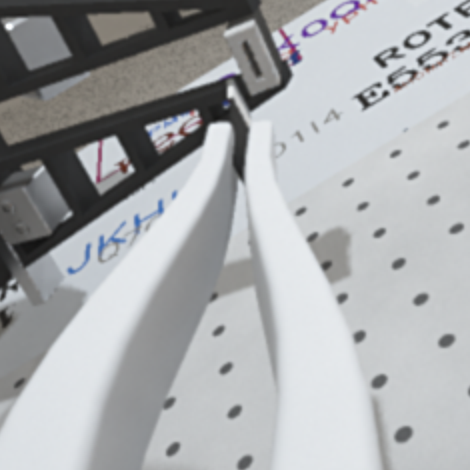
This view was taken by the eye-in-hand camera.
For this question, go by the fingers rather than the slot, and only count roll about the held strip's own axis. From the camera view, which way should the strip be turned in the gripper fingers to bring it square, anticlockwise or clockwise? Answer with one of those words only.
clockwise
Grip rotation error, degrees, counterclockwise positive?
+21.0°
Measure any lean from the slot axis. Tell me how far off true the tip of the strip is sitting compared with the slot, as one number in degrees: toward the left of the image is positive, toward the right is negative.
6.1°
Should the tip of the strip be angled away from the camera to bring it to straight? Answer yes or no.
yes
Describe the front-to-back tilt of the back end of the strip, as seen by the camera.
Leaning away from the camera
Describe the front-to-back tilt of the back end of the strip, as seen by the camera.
Leaning away from the camera
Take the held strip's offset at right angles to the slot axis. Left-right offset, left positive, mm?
1.6 mm
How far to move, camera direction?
4.5 mm toward the camera.
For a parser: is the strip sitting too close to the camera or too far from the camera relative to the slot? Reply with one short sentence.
It is too far from the camera.
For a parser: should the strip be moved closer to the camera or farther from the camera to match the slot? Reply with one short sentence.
It should be moved closer to the camera.
